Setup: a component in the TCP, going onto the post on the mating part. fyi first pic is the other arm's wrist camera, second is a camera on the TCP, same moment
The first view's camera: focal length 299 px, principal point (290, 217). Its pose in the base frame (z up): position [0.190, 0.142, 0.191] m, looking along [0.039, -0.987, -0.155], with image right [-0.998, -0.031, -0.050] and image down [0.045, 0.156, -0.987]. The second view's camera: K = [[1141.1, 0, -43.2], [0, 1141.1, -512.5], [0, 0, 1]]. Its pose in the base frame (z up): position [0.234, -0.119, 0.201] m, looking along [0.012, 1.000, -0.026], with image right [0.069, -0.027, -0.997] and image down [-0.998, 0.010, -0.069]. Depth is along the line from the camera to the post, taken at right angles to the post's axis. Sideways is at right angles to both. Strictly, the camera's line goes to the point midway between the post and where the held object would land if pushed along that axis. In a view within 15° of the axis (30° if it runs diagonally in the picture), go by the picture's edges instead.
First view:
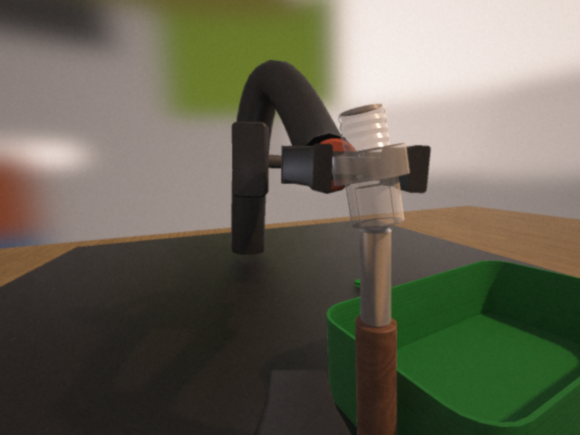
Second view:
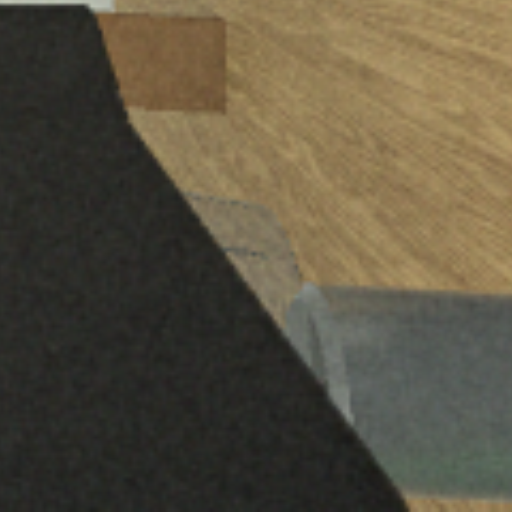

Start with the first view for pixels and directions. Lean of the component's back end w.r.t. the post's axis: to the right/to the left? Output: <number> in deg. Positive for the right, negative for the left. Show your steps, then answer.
Leading end at (377, 222)
50 mm back along its center line: (362, 121)
If it were straight, that would be at (376, 119)
The difference has a component of 14.3 px to the left
At about 2.17 px/mm, that's 14.3 / 2.17 = 6.6 mm
Its back end leans asin(6.6 / 50) = 8° that way, so its leading end points to the right
Answer: -8
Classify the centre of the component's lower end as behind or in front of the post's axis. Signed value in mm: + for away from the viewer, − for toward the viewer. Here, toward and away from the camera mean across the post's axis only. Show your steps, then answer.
The first view: leading end at (377, 222), post at (375, 227)
The second view: leading end at (260, 355), post at (305, 383)
Let g be the gap along the axis, d the offset away from the first view's camera, and s the offset to the right in the first view
s ≈ 1.1 mm
In the first view it looks 2.6 mm out along the axis: 0.98 g + 0.2 d = 2.6
In the second view it looks -2.0 mm across the axis (down is positive): 0.78 d + 0.63 s = -2.0
Solving: g = 3.4 mm, d = -3.5 mm
Answer: -3.5
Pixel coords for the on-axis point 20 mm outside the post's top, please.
(374, 188)
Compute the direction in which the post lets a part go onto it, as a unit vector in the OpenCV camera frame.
[0.05, 0.99, 0.15]
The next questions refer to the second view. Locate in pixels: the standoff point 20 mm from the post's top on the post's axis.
(96, 373)
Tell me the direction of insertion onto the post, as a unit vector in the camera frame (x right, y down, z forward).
[1.00, 0.07, 0.03]
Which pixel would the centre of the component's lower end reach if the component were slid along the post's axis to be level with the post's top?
(293, 357)
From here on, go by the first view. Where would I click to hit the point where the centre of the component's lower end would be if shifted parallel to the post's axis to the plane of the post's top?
(377, 229)
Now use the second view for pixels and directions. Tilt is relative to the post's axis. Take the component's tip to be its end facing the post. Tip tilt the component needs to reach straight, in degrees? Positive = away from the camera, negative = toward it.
-5°
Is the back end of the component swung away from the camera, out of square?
No
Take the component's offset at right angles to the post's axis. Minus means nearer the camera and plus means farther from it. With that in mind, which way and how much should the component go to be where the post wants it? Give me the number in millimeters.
-3.1 mm
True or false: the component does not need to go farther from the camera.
True
